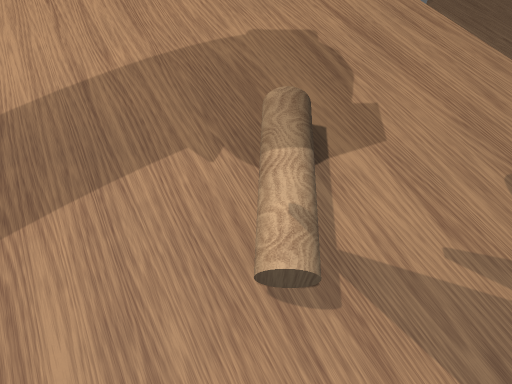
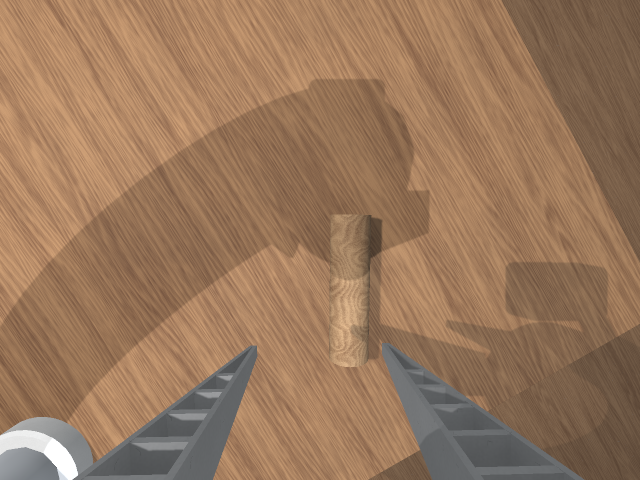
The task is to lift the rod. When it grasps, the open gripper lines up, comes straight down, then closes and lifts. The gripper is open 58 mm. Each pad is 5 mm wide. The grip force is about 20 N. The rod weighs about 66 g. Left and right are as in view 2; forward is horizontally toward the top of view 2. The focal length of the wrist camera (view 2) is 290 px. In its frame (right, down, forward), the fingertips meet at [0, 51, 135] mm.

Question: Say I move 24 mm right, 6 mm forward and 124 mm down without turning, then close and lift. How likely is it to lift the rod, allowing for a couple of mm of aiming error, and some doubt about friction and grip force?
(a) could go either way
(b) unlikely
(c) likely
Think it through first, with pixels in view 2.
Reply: Open fingertips: [313, 281] and [378, 280]
Their height above the table: 6 mm
Way in: clear.
The fingers overlap it by 28 mm from their tips.
Width at the pads: 33 mm
Once gripped, the pads press on it head-on.
Weight: about 66 g
Center of mass: [349, 287], 3 mm horizontally from the middle of where it's gripped
The pads can hold that.
Answer: c
